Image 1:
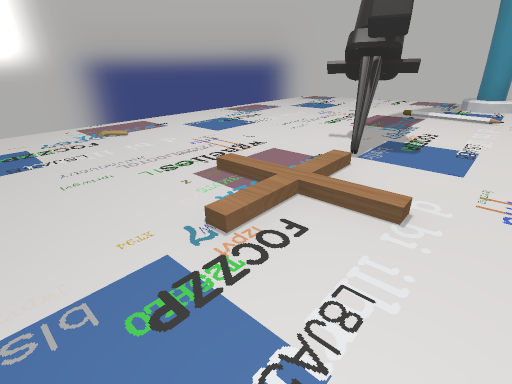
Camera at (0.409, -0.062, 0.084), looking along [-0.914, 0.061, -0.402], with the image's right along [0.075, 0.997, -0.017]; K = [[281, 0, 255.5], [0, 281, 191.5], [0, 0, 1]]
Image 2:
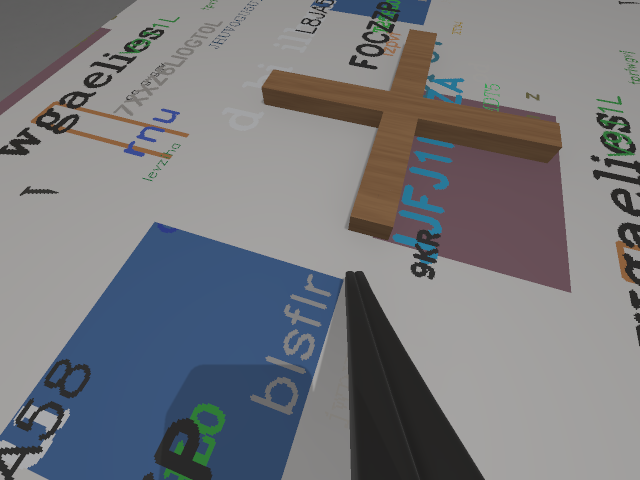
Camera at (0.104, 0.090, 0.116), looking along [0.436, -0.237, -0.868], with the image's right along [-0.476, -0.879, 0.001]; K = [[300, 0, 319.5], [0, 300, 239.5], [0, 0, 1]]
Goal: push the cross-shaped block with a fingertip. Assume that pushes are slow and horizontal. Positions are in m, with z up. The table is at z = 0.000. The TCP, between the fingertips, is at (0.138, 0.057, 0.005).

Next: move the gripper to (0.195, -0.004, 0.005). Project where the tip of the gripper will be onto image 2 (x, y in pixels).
(395, 140)

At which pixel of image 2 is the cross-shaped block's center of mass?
(401, 113)

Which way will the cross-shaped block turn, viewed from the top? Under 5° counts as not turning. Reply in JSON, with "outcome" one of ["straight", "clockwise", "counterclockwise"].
{"outcome": "straight"}
